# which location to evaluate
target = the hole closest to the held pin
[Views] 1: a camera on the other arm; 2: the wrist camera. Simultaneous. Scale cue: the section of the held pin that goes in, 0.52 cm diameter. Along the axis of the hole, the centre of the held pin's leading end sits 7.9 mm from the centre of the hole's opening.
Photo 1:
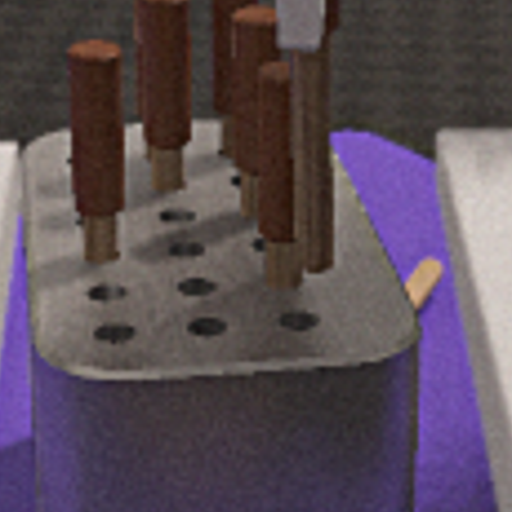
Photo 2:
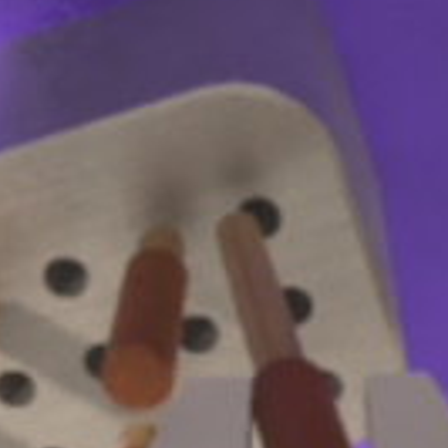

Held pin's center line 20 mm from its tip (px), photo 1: (312, 135)
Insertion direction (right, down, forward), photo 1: [-0.01, 0.92, 0.38]
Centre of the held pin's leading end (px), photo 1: (314, 262)
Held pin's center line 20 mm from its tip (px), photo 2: (262, 311)

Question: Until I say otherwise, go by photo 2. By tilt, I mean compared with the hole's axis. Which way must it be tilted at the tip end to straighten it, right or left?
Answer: right

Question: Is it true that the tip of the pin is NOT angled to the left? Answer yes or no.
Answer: no
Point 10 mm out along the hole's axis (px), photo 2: (256, 254)

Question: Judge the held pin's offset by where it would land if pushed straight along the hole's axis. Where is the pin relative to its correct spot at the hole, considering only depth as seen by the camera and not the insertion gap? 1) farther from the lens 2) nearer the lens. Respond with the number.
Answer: 2

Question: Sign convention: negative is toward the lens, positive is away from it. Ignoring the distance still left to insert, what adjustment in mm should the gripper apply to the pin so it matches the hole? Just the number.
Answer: 1.6
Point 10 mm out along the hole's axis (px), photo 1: (299, 254)
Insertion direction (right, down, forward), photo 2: [-0.04, -0.51, 0.86]
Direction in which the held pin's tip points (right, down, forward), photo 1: [0.03, 0.85, 0.52]
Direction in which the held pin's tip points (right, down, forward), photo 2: [-0.20, -0.51, 0.84]
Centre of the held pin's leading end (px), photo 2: (237, 232)
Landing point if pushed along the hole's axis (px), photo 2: (239, 205)
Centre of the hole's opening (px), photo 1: (298, 320)
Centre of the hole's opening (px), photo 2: (258, 219)
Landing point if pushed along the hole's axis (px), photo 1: (314, 314)

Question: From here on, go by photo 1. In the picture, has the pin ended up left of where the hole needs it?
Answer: No

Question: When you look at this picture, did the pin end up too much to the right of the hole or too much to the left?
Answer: right

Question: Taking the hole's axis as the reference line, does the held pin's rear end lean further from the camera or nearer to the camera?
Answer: Nearer
